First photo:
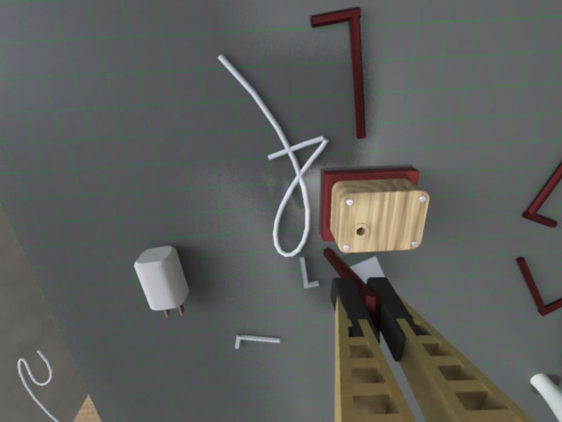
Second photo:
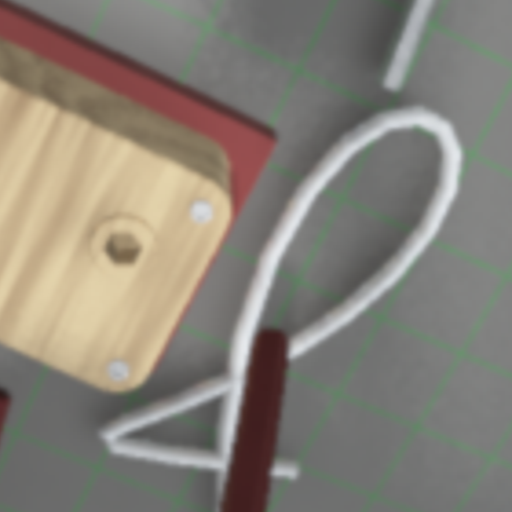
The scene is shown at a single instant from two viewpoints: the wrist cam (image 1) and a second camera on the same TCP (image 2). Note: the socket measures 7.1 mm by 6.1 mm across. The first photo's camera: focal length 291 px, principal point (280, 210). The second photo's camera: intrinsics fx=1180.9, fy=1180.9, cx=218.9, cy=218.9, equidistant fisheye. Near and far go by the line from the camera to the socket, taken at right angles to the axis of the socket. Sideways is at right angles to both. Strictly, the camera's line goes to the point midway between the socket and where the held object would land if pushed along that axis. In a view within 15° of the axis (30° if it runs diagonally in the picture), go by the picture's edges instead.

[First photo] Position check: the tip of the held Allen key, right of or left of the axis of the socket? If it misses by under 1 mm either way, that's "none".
left
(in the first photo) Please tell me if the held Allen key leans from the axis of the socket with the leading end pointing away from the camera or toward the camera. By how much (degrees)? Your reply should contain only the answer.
away, 15°
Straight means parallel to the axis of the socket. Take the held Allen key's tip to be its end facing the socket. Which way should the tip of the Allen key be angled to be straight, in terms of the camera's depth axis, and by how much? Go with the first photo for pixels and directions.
Toward the camera, 15°
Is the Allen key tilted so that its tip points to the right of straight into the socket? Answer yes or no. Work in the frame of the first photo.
no
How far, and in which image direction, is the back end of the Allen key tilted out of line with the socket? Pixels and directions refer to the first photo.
8° to the right
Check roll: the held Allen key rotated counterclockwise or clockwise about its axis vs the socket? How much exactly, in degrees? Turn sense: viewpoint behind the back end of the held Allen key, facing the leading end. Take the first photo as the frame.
clockwise, 3°
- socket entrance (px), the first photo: (361, 231)
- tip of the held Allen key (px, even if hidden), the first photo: (327, 251)
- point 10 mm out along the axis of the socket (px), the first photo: (365, 238)
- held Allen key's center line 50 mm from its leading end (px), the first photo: (350, 277)
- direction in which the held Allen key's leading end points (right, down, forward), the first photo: [-0.05, -0.10, 0.99]
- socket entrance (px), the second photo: (122, 248)
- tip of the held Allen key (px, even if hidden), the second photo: (271, 340)
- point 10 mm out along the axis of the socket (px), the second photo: (118, 269)
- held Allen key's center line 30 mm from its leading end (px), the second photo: (249, 472)
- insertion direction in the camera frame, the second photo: [0.00, -0.32, 0.95]
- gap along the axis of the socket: 18.7 mm
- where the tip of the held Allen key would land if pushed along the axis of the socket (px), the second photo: (267, 296)
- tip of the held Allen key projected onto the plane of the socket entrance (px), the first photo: (322, 237)
